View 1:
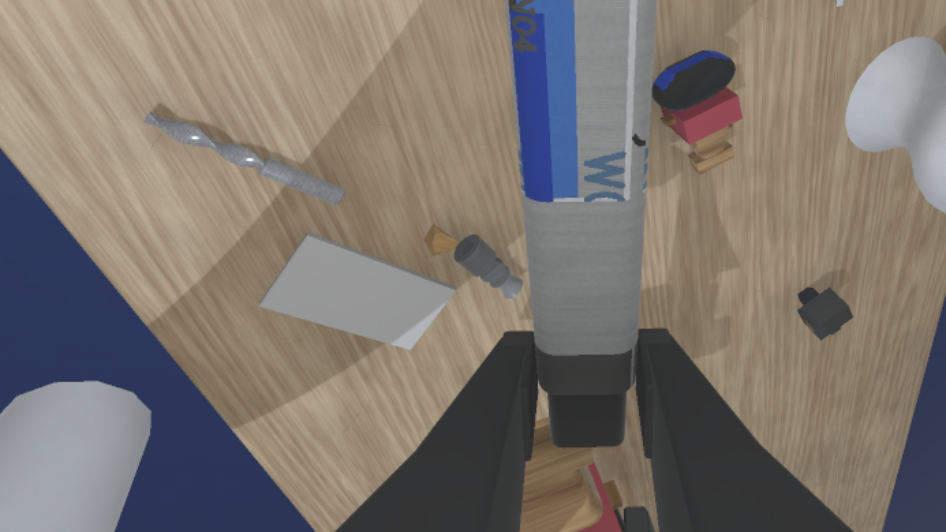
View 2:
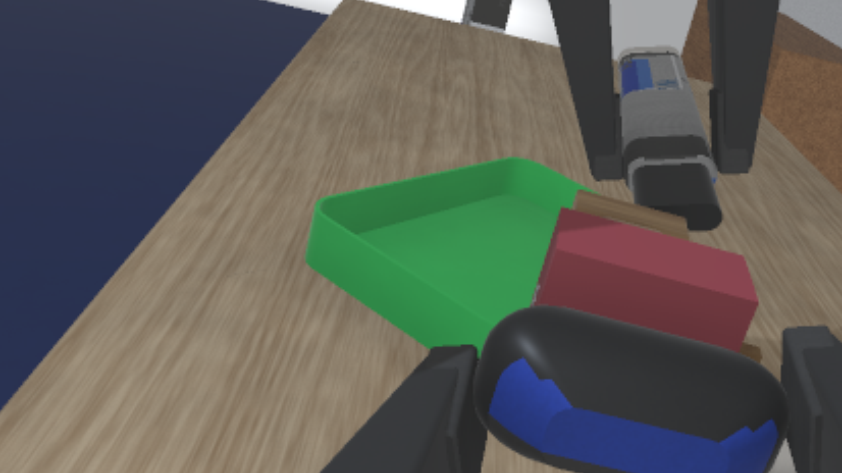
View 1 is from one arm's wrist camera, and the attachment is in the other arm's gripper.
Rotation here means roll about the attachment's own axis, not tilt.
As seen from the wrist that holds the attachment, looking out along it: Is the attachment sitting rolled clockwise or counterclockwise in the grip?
clockwise
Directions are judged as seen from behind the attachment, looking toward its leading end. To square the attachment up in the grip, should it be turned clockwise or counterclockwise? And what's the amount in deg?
20° counterclockwise
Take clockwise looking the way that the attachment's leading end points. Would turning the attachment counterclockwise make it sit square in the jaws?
yes
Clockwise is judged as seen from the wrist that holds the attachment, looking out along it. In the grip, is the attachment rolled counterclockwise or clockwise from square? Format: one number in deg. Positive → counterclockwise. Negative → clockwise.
-20
